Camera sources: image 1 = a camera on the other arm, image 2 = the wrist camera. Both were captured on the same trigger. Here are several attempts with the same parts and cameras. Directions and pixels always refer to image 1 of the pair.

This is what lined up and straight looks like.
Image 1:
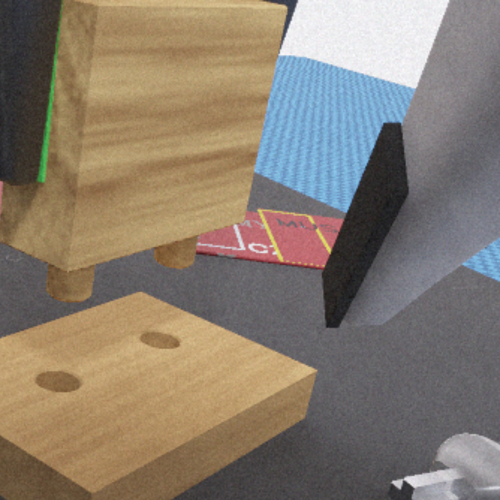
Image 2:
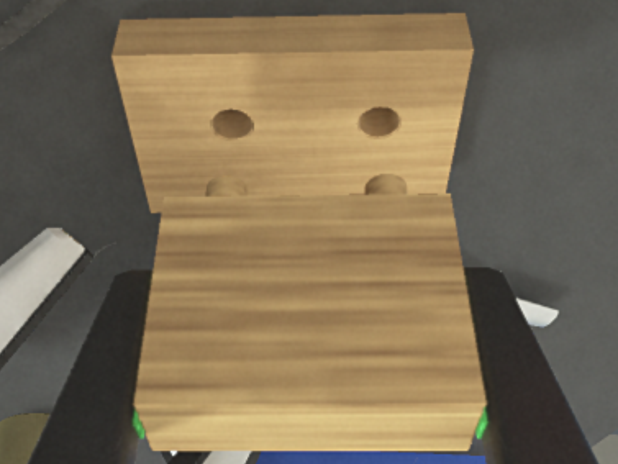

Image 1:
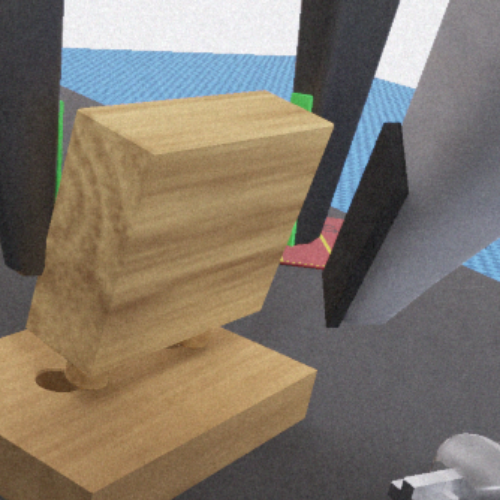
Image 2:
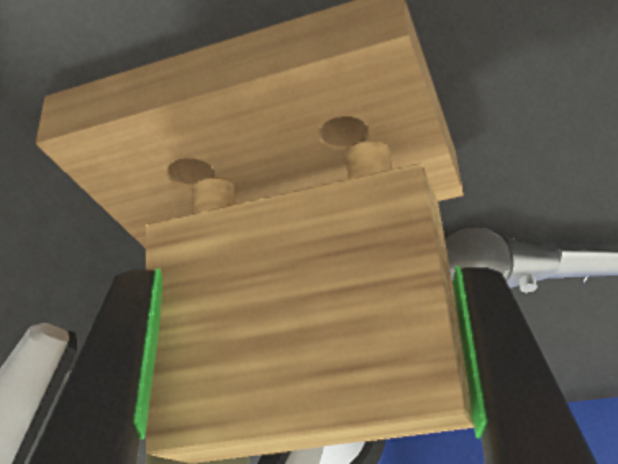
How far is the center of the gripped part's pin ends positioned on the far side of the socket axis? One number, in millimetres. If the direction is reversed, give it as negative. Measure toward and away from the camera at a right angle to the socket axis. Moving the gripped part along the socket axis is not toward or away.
-0.3
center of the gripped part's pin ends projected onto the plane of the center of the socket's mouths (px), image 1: (138, 362)

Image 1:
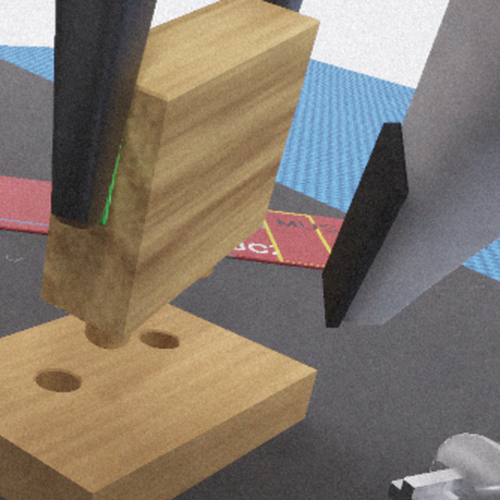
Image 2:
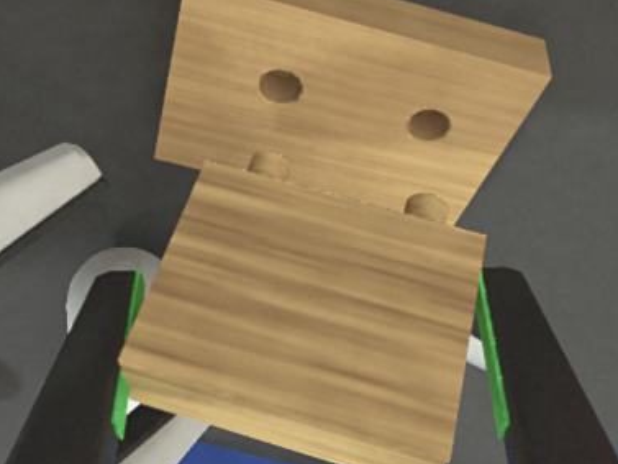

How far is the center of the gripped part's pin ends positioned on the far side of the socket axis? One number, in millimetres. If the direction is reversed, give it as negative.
-2.4
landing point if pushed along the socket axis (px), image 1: (141, 368)

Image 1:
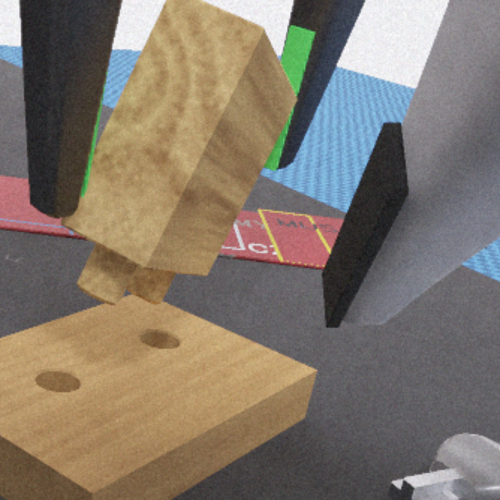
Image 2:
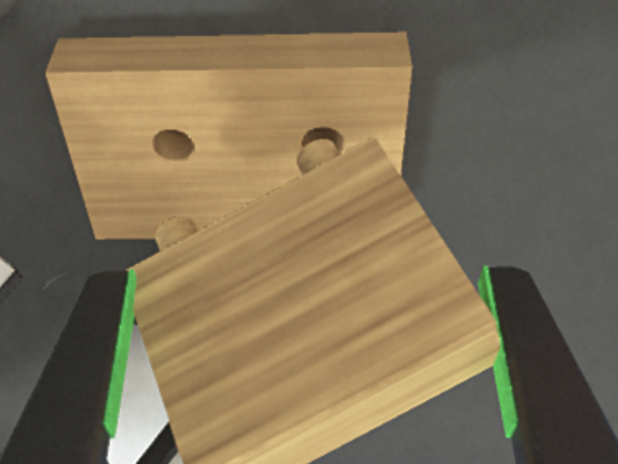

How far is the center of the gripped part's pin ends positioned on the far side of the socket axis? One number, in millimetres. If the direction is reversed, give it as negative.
0.1
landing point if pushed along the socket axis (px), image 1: (112, 358)

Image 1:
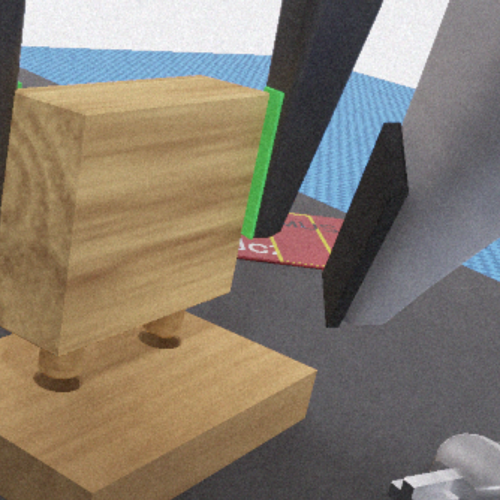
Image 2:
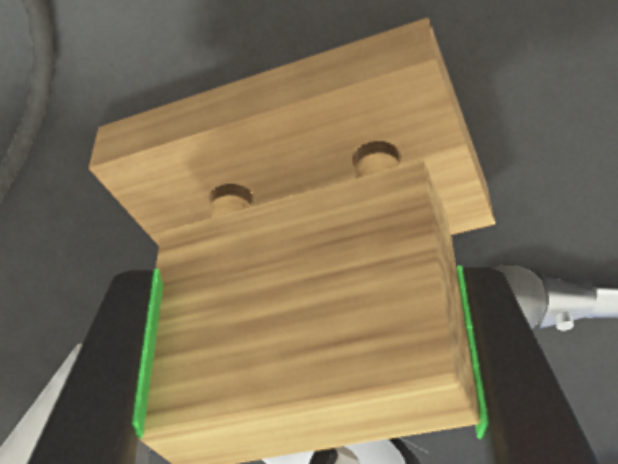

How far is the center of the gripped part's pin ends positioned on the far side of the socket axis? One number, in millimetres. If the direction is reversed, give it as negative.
0.0
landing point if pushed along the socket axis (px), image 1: (112, 358)

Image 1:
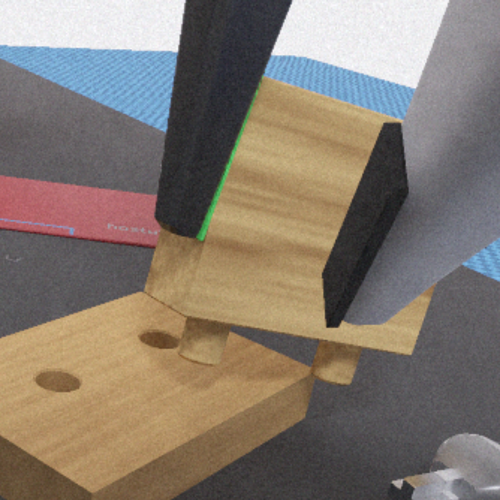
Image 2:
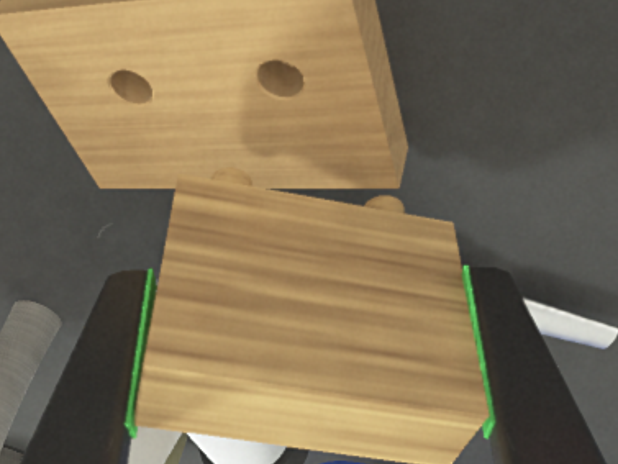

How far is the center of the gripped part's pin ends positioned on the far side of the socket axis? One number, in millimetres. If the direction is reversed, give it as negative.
-1.0
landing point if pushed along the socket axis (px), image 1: (261, 388)
